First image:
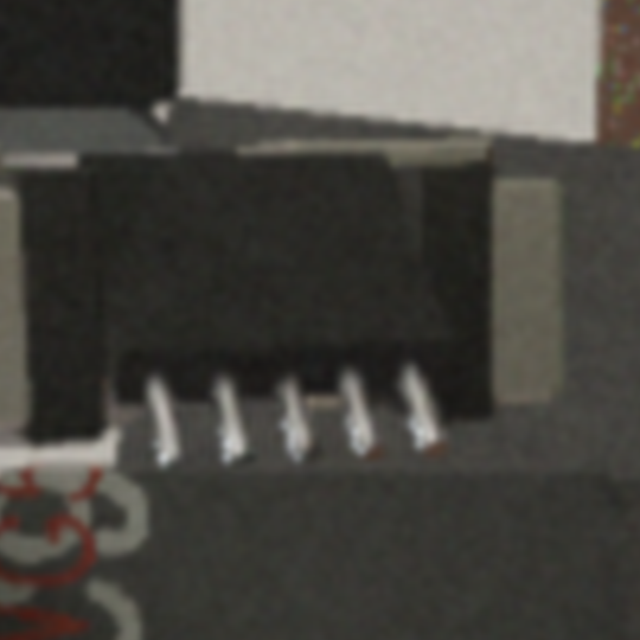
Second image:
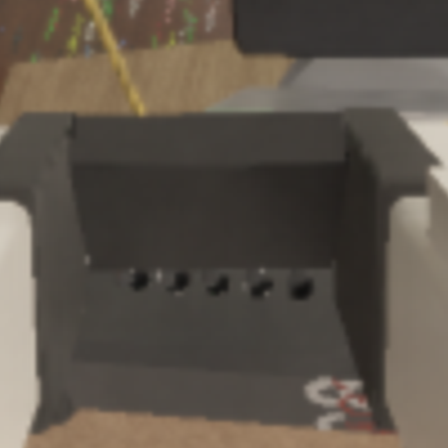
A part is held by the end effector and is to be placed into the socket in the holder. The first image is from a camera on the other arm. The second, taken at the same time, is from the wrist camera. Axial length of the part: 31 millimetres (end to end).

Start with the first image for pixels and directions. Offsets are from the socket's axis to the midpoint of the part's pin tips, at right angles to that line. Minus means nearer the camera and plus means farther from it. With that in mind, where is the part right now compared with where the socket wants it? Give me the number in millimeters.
+2 mm
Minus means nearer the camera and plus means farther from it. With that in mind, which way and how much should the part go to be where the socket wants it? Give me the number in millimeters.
-2 mm
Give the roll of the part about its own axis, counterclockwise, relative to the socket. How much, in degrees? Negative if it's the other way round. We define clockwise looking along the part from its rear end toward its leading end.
10.4
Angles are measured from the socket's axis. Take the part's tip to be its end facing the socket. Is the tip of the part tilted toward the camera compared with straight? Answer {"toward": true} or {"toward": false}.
{"toward": true}
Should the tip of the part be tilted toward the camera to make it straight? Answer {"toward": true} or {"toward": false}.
{"toward": false}
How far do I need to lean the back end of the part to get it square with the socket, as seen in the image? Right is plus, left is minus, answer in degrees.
12.4°
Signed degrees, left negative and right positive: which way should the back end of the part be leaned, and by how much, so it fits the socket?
+12.4°
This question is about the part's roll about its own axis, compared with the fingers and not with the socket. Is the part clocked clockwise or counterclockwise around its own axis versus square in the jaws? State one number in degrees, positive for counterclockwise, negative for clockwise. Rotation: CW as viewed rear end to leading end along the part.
0.0
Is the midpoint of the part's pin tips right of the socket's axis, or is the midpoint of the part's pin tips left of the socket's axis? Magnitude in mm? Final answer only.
left, 1 mm
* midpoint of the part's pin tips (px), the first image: (307, 457)
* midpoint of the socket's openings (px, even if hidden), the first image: (315, 494)
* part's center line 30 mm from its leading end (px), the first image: (231, 186)
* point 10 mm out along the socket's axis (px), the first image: (315, 384)
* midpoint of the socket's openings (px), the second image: (217, 283)
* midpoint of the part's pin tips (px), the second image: (210, 278)
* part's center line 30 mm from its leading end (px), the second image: (208, 144)
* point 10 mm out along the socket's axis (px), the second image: (199, 238)
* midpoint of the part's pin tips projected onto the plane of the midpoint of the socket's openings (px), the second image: (218, 299)
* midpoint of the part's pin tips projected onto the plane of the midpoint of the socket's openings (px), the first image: (308, 510)
